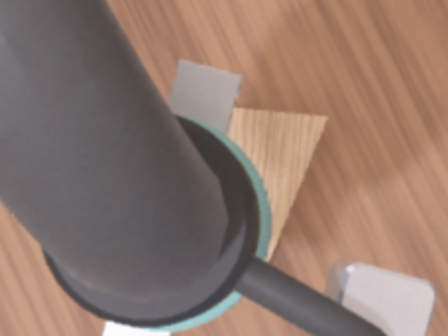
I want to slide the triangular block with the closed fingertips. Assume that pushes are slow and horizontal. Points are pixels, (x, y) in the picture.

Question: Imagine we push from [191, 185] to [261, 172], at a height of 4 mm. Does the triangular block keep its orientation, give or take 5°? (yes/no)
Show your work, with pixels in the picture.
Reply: In the picture, it goes mostly right.
The center of mass is at [269, 171].
The push's line passes through the center of mass.
Pushing right, through the center of mass, slides it with almost no turn.
Answer: yes
